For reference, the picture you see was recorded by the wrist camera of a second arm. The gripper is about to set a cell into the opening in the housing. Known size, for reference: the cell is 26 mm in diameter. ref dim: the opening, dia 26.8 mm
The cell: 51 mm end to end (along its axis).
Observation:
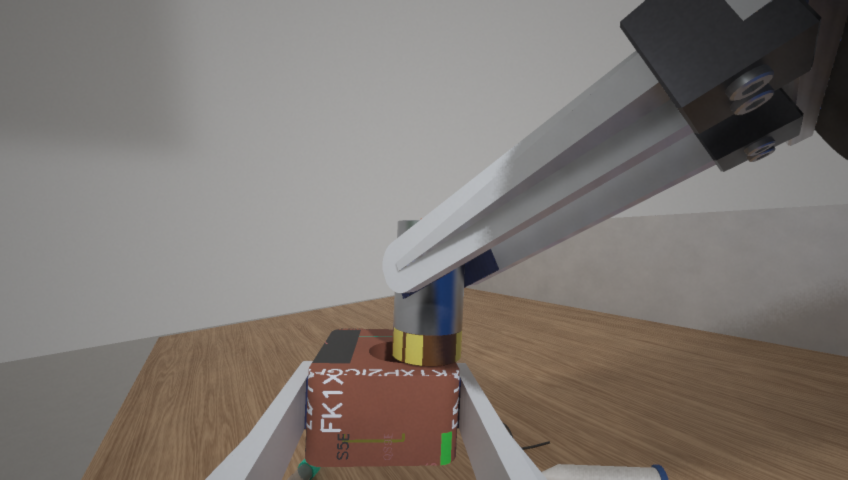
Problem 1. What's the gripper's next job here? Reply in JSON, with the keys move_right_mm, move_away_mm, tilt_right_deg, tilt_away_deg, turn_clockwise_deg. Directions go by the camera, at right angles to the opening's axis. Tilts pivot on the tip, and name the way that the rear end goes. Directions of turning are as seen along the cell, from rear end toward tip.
{"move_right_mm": -8.9, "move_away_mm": 5.5, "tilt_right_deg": 0, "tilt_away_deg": 0, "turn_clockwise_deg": 0}
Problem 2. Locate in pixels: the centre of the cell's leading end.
(426, 354)
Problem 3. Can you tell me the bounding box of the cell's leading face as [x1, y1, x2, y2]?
[392, 344, 460, 367]
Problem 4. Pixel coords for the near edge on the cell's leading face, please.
(427, 367)
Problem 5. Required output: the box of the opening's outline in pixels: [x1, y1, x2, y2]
[368, 341, 437, 362]
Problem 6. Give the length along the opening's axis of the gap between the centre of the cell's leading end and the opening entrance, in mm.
0.7
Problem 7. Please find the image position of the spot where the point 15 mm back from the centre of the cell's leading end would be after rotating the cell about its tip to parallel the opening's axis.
(428, 314)
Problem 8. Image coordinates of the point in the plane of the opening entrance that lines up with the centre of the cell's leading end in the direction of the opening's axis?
(426, 356)
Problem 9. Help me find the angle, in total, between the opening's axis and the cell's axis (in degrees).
0
